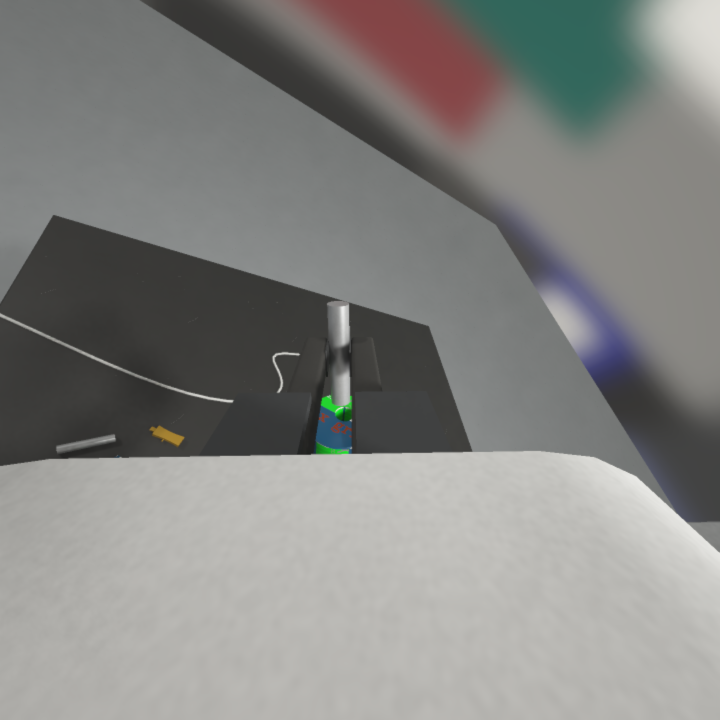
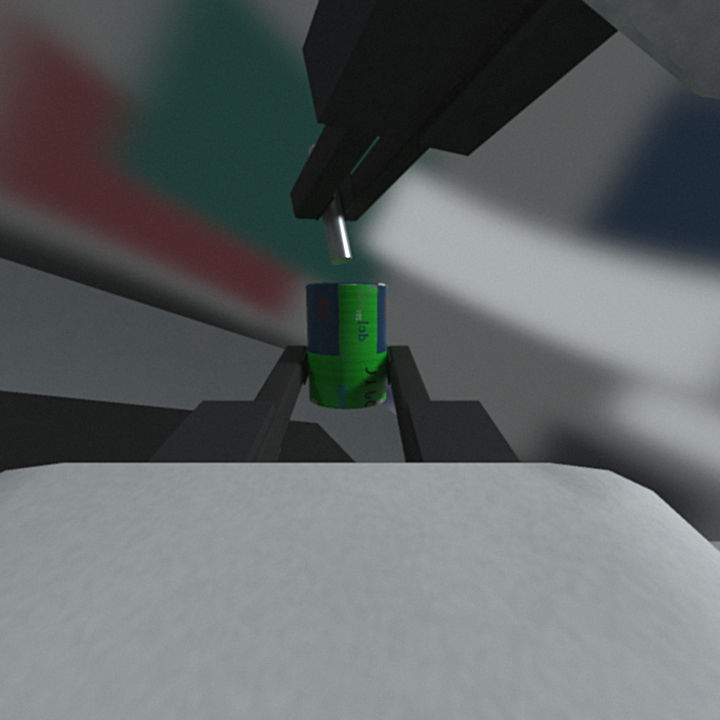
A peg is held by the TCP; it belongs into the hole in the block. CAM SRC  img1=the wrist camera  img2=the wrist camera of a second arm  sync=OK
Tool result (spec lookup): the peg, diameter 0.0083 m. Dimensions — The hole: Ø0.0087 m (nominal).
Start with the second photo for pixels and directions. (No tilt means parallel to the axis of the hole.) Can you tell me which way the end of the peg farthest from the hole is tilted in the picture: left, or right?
Left
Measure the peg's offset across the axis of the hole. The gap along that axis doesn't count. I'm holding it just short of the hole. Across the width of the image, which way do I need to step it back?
To the right.
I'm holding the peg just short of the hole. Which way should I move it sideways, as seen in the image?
Right.
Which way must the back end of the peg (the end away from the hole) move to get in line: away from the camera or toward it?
Toward it
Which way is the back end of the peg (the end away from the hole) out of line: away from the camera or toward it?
Away from the camera
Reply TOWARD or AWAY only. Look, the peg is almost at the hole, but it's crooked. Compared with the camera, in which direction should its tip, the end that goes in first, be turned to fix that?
AWAY
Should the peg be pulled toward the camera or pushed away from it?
pushed
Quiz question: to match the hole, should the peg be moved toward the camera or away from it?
Away from it
